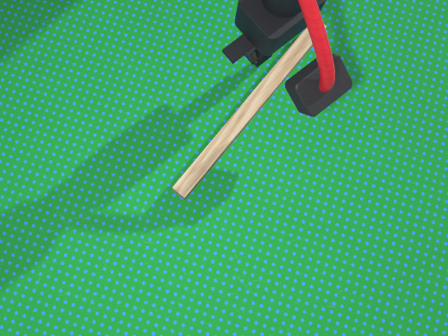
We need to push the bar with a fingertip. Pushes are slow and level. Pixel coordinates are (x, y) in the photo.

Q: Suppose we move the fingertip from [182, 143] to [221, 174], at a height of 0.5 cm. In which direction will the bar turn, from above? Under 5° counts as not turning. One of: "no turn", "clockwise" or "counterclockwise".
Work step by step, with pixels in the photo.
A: In the photo, it goes mostly right.
The center of mass is at [250, 107].
The push's line passes below the center of mass.
Pushing right, below the center of mass, turns it counterclockwise.
Answer: counterclockwise
